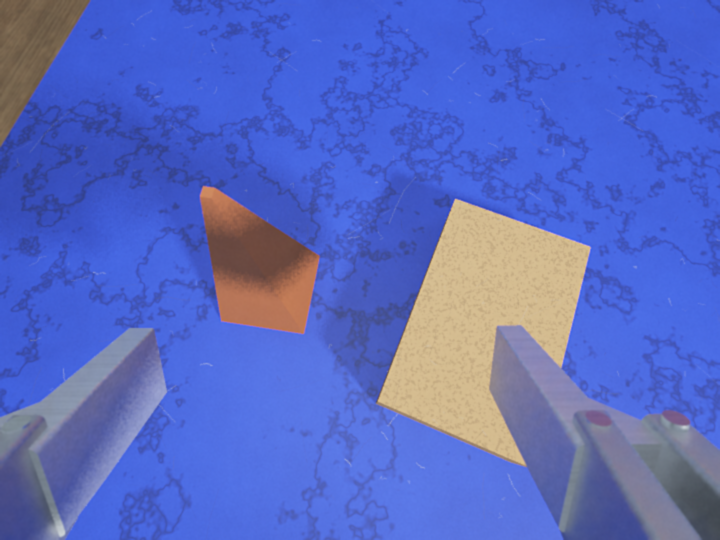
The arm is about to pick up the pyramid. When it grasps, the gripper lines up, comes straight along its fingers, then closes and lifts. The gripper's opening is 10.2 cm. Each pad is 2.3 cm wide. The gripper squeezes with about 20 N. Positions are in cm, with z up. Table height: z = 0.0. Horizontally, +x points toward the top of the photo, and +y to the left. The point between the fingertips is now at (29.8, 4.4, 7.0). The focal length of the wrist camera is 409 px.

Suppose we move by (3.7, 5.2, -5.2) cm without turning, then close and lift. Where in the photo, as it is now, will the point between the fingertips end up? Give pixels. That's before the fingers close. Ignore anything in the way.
(224, 292)

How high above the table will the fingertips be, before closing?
1.9 cm

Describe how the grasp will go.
It's held firmly, and lifts cleanly.

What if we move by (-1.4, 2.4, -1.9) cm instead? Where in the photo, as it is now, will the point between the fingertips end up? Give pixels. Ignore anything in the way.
(258, 408)

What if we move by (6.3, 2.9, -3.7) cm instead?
(272, 226)

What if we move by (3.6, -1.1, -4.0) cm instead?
(360, 287)

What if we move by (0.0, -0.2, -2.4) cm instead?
(337, 369)
